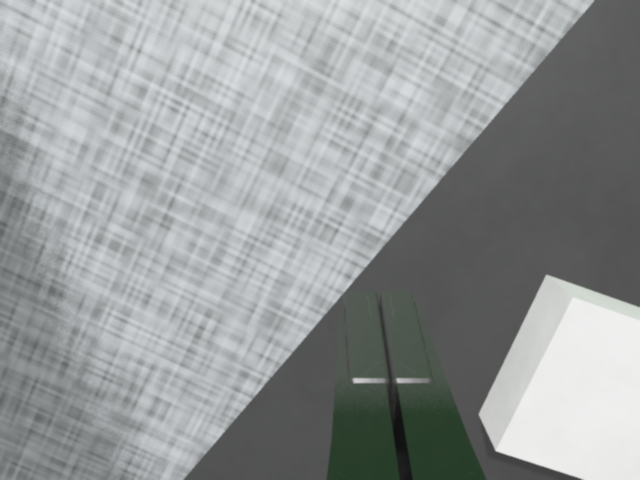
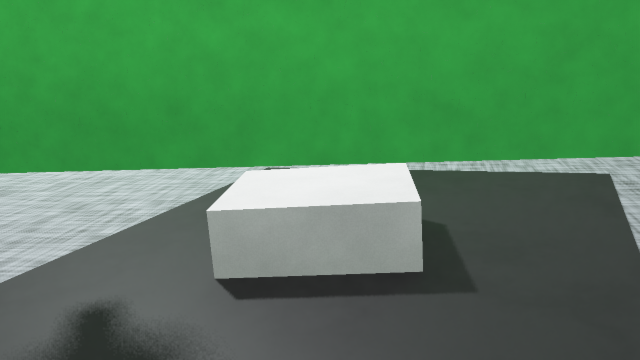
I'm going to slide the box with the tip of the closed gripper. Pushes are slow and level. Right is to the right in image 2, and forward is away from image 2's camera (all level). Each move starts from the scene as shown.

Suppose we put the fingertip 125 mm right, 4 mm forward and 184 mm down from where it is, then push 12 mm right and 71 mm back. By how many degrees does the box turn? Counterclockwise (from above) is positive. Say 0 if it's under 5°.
39

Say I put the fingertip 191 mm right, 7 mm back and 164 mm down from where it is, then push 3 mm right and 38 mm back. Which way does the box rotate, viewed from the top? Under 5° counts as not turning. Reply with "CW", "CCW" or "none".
CW

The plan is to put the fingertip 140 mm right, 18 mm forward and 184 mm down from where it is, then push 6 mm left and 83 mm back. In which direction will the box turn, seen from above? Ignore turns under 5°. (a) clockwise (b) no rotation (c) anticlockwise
c

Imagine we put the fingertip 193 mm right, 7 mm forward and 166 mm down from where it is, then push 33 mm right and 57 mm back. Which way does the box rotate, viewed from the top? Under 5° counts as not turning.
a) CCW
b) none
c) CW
c

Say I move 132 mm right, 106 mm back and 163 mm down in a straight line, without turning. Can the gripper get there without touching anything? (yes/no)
no

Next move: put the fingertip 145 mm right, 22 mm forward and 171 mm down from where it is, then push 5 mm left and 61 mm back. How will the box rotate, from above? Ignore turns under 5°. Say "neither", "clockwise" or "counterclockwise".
counterclockwise

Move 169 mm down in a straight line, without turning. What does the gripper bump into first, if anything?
Nothing

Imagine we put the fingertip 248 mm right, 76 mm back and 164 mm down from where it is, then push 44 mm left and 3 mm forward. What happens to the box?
It slides along with almost no turn.

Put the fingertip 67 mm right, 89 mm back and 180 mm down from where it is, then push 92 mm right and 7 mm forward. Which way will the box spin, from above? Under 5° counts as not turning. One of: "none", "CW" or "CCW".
CCW

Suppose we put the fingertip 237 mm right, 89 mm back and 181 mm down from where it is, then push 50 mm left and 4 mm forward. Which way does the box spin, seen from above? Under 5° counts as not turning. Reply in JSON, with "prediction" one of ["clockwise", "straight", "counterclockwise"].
{"prediction": "clockwise"}
